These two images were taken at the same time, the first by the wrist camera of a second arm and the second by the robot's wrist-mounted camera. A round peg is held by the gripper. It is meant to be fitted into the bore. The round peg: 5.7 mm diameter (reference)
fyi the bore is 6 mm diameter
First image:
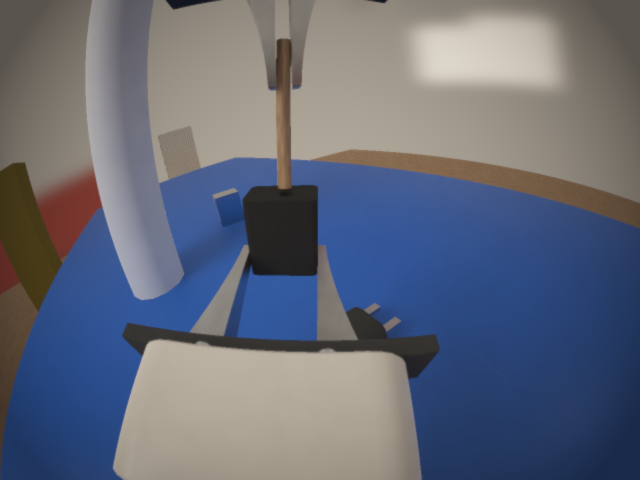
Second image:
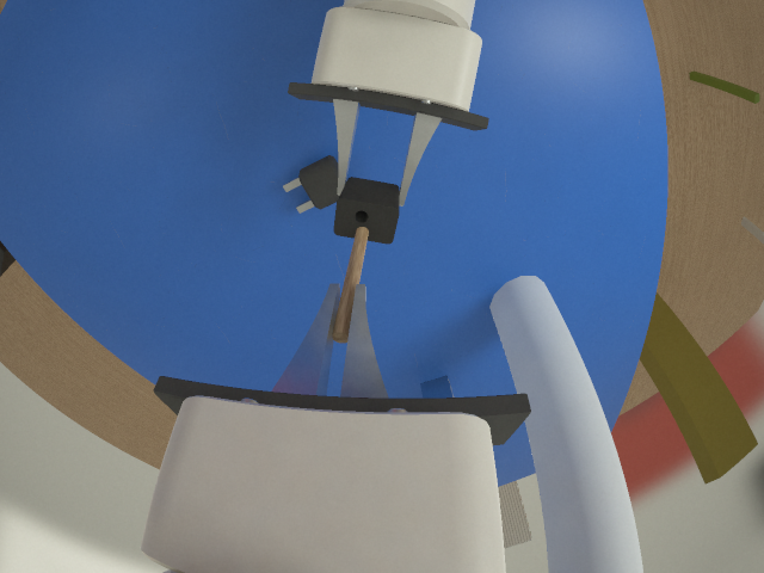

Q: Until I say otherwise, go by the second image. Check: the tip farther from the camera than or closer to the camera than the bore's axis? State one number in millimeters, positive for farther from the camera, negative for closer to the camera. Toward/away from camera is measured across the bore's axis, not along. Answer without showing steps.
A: +7.2
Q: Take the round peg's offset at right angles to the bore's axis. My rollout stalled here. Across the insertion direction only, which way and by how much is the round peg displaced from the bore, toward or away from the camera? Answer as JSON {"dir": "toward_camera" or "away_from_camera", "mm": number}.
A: {"dir": "away_from_camera", "mm": 7.2}
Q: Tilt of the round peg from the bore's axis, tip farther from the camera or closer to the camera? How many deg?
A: closer, 6°
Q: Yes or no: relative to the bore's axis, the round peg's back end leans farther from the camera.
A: yes
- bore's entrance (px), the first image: (286, 193)
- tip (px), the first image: (284, 187)
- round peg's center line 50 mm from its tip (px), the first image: (283, 66)
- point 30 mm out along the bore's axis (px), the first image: (283, 115)
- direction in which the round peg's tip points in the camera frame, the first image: [0.00, 0.92, 0.38]
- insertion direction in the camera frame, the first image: [0.00, 0.88, 0.48]
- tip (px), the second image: (362, 231)
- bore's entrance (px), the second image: (361, 216)
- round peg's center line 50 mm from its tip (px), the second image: (345, 311)
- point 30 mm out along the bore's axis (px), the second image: (353, 250)
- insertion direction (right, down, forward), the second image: [0.05, -0.60, 0.80]
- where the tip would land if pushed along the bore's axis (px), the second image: (362, 231)
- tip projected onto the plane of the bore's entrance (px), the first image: (284, 188)
